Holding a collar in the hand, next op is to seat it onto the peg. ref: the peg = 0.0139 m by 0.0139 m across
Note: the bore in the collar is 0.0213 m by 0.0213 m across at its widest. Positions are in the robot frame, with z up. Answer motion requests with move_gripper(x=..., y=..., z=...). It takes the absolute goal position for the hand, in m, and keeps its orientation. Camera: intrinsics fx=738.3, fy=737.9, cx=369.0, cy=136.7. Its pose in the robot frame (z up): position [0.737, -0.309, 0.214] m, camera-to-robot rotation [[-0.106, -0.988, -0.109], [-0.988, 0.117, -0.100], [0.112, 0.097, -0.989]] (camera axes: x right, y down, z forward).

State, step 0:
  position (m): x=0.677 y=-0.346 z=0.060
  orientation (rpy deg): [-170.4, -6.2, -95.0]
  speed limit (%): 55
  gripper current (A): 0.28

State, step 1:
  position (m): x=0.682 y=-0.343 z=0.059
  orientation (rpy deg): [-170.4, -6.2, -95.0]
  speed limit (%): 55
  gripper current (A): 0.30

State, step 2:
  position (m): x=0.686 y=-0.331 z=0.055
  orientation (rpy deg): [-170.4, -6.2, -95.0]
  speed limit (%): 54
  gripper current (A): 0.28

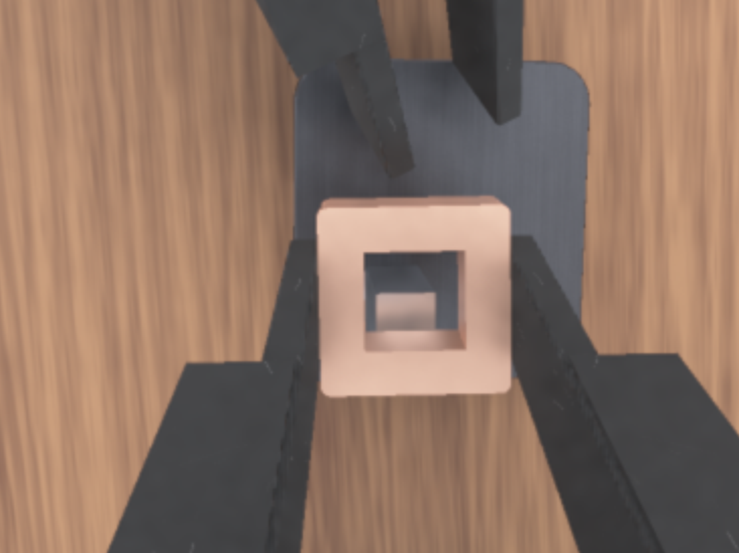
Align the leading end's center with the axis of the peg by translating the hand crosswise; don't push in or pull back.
move_gripper(x=0.675, y=-0.330, z=0.055)
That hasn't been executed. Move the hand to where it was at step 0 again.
move_gripper(x=0.677, y=-0.346, z=0.060)
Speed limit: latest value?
54%
